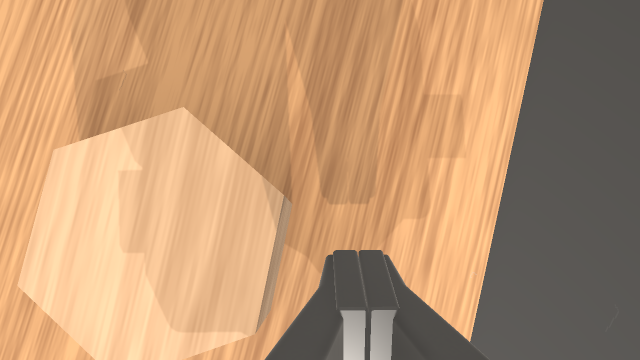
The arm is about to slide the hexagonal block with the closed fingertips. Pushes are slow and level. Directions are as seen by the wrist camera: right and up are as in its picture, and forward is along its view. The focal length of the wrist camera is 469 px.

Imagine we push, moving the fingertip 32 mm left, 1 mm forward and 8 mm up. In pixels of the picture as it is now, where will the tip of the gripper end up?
[242, 261]

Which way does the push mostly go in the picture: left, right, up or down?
left

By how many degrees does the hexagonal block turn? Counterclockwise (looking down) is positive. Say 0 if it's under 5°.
0

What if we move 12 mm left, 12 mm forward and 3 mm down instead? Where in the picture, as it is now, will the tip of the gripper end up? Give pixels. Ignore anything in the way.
[312, 292]
